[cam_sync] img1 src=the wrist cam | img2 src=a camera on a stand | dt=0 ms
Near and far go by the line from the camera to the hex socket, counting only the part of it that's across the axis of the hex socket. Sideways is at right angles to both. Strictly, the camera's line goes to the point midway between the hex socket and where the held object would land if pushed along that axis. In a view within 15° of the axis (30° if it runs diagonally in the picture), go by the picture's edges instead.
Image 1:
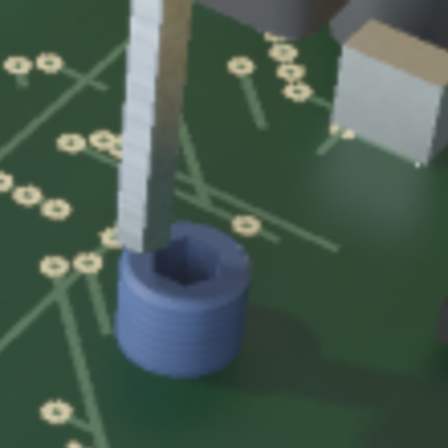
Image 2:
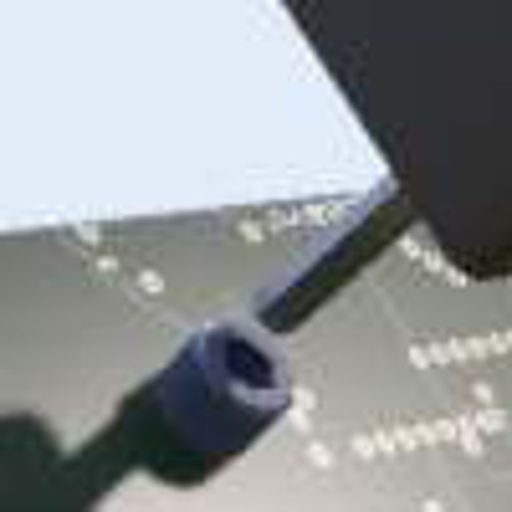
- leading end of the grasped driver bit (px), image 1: [143, 237]
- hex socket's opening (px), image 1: [186, 260]
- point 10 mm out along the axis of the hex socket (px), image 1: [202, 96]
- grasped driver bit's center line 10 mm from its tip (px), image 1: [157, 63]
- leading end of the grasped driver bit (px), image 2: [271, 316]
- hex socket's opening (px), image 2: [249, 364]
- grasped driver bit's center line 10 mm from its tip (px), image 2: [376, 221]
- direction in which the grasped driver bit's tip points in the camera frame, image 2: [-0.65, 0.51, 0.56]
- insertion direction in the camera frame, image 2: [-0.62, 0.54, 0.57]
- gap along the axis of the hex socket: 2 mm
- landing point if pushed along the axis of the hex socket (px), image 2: [252, 334]
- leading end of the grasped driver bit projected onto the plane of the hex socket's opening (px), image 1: [141, 267]
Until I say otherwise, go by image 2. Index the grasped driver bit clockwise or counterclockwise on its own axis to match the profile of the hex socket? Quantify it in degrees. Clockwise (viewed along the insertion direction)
0°
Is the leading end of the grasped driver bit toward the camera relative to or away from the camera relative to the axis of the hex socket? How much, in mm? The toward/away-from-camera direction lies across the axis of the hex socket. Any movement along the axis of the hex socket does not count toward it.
away, 2 mm
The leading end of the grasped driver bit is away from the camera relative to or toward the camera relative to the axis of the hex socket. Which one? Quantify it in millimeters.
away, 2 mm
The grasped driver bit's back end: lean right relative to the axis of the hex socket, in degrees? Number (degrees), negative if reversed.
3
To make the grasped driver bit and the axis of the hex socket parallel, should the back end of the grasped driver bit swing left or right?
left
